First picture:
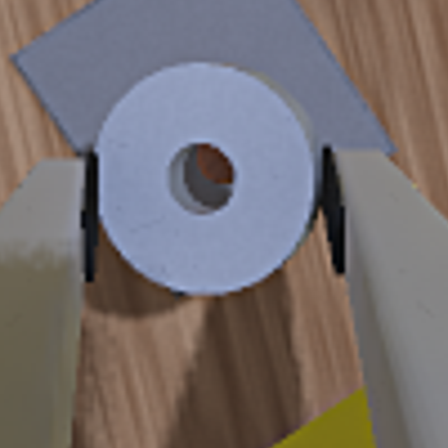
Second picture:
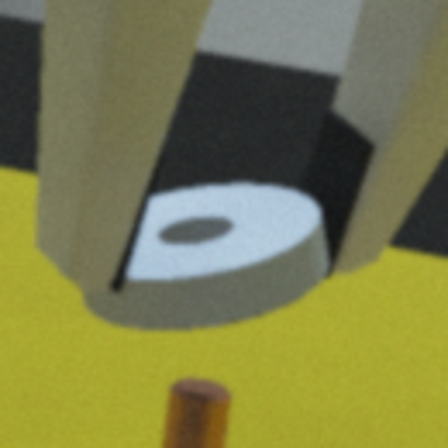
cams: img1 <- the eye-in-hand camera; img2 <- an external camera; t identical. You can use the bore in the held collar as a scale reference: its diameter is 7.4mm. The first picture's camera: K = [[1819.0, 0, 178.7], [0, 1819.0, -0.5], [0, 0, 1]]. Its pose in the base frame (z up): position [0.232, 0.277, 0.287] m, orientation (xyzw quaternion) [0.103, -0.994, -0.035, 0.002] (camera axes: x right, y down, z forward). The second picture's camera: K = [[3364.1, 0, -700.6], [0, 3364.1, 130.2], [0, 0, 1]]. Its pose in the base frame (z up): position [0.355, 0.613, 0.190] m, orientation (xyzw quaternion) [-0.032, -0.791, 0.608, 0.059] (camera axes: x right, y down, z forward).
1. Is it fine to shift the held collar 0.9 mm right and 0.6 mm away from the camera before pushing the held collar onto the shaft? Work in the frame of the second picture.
Not yet. Tilt the held collar's rear end 16° right and 7° away from the camera, pivoting on its leading end. Then make that move, and guide it straight on.
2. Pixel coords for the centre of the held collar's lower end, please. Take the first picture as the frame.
[216, 173]
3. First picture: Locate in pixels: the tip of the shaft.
[224, 158]
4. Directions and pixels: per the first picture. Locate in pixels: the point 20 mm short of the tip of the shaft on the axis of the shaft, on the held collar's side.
[228, 189]
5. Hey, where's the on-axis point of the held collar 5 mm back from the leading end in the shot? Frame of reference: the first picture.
[202, 178]
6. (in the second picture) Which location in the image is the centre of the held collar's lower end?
[205, 283]
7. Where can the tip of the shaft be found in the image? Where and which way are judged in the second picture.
[201, 386]
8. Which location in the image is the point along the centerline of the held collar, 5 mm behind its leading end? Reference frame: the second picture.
[196, 236]
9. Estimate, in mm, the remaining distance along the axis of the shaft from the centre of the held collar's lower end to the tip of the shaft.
10.8 mm
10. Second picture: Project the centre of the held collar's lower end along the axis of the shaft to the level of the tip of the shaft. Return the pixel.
[191, 386]
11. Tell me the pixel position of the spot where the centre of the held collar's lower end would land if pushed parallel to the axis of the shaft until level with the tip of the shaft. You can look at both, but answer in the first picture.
[214, 157]
